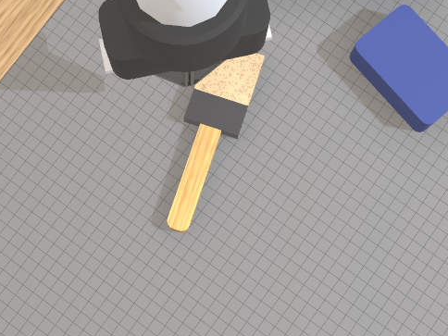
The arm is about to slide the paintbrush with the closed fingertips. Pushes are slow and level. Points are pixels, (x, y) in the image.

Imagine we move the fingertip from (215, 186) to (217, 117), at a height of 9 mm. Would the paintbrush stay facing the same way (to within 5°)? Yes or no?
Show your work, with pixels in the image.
In the image, it goes mostly up.
The center of mass is at (213, 121).
The push's line passes through the center of mass.
Pushing up, through the center of mass, slides it with almost no turn.
Answer: Yes
